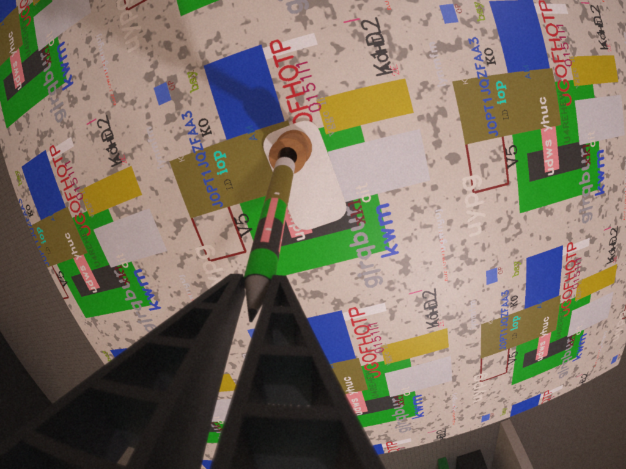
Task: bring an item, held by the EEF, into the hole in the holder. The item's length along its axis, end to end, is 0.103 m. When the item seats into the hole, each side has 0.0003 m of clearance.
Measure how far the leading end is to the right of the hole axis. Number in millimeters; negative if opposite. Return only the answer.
-0.1
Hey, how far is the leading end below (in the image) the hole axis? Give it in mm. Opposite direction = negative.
3.2
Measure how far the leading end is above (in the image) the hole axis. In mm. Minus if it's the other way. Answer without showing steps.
-3.2
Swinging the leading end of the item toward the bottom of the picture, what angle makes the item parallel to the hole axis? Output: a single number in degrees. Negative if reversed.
17
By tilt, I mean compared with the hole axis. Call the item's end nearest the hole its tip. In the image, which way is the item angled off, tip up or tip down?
Tip up
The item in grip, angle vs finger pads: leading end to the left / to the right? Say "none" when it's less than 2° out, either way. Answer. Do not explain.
none
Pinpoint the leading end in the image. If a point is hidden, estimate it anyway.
(285, 165)
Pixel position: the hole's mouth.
(287, 156)
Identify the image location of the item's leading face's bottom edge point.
(285, 172)
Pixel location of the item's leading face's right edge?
(293, 165)
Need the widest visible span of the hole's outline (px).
20 px
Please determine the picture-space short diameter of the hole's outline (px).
19 px
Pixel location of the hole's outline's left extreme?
(277, 156)
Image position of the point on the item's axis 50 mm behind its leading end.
(272, 218)
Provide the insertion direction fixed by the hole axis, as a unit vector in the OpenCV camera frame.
[0.02, -0.36, 0.93]
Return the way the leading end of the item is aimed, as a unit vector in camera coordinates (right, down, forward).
[0.03, -0.62, 0.79]
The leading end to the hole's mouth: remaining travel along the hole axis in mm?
Hard to tell when looking along the axis: roughly 0 to 14 mm. A side view would help.
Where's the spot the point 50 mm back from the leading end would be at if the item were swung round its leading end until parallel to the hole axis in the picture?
(272, 185)
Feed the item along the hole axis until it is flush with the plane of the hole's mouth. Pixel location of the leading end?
(287, 162)
